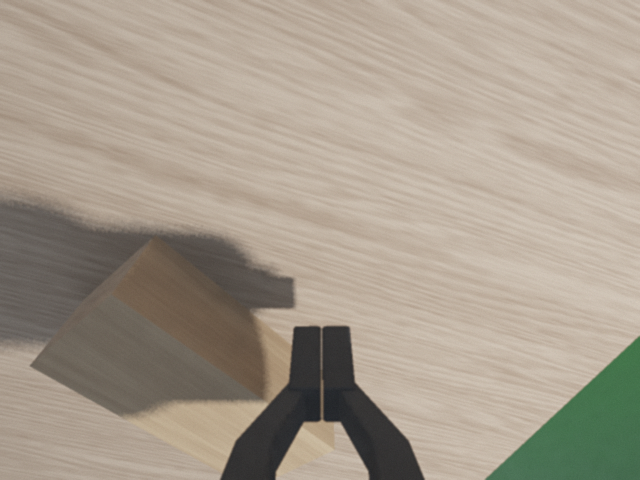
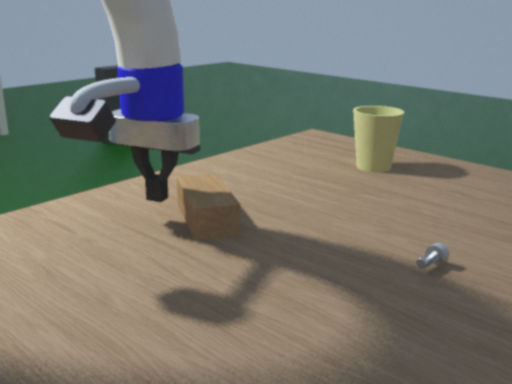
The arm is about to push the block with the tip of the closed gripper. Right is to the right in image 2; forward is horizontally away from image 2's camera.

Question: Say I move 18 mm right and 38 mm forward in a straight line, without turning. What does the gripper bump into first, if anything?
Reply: The block
